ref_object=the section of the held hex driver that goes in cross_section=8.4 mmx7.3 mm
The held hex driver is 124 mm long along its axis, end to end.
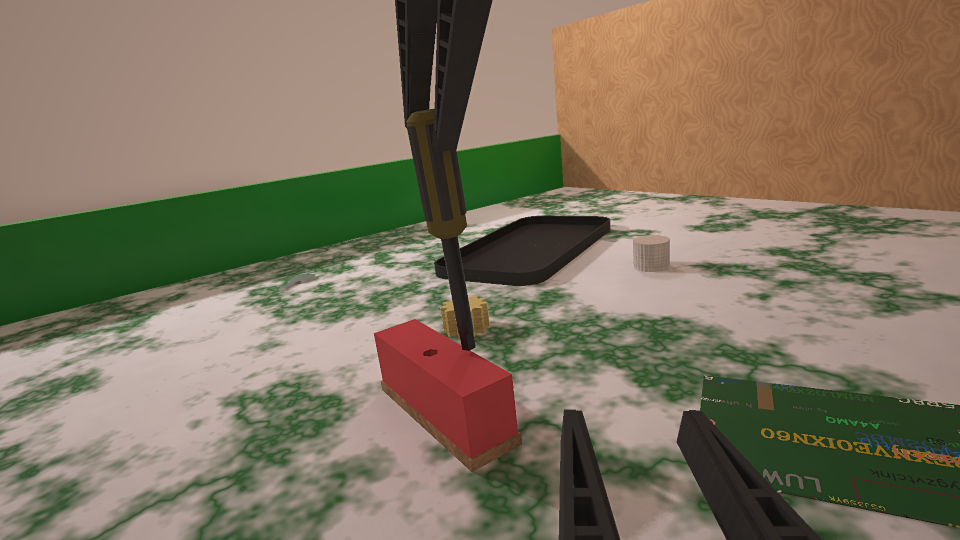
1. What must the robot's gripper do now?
Swing the held hex driver's upper end 2.6 degrees right and 5.3 degrees away from the camera, pivoting on its leading end. Shift the held hex driver 21.1 mm left and 5.8 mm away from the camera. Then push it straight in.
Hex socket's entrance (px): (430, 352)
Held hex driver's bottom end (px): (468, 347)
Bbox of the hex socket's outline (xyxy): [423, 349, 437, 356]
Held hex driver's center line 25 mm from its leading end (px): (461, 306)
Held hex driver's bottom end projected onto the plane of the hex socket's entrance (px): (469, 351)
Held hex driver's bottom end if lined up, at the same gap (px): (429, 348)
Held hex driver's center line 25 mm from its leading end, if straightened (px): (463, 304)
